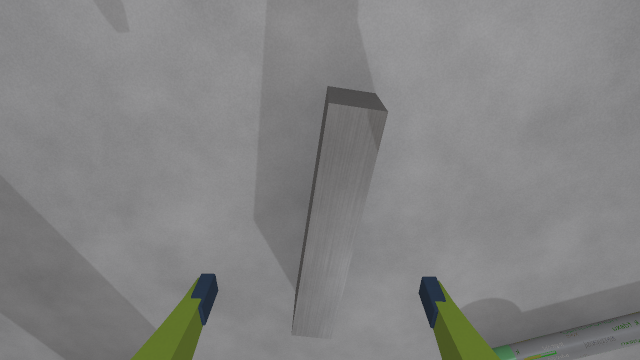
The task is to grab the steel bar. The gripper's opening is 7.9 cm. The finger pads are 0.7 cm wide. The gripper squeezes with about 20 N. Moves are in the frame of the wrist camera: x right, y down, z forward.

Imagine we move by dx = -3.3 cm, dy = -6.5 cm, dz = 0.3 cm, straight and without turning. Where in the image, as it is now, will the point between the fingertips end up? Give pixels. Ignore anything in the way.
[235, 117]

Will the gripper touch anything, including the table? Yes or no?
Yes

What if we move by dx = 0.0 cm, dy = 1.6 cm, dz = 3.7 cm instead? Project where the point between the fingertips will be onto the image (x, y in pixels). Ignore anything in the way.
[318, 290]

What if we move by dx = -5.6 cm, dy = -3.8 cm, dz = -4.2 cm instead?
[101, 190]

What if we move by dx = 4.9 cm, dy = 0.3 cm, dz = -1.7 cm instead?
[461, 307]
